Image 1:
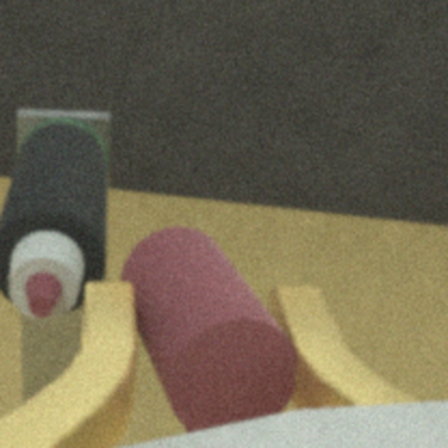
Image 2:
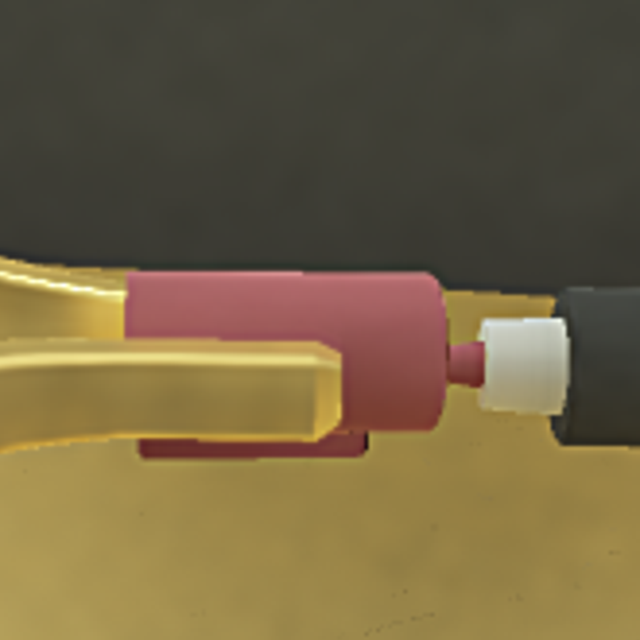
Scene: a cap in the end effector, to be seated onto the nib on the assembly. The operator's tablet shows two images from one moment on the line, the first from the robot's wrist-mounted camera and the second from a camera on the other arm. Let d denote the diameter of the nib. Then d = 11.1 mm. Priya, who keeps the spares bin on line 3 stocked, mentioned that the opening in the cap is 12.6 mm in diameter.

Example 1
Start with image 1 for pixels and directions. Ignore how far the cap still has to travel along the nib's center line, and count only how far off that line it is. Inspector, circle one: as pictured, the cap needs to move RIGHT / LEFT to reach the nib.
Left

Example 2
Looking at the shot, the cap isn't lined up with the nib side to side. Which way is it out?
Right

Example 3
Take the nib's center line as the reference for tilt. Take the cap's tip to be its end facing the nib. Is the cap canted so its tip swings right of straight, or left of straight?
Left

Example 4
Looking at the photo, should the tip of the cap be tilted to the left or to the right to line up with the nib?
To the right.

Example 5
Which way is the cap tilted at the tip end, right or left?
Left

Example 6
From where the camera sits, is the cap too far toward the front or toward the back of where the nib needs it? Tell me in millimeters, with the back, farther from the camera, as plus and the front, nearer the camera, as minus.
-5.5 mm
